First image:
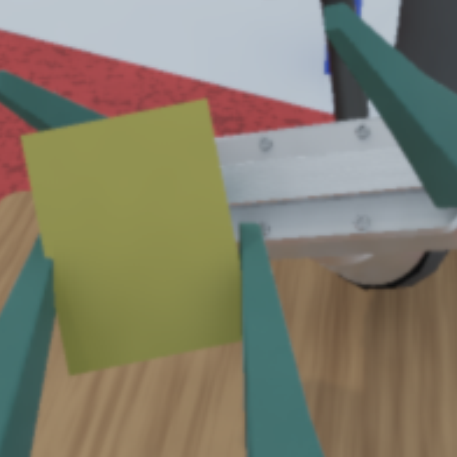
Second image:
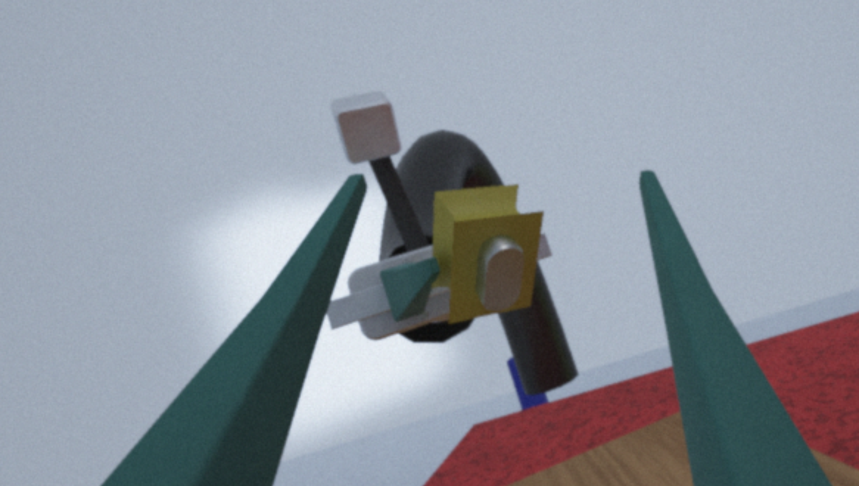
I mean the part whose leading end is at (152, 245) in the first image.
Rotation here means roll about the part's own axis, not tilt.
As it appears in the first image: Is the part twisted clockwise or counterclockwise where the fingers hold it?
Counterclockwise
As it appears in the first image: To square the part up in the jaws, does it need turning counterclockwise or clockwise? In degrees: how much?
Clockwise, 11°
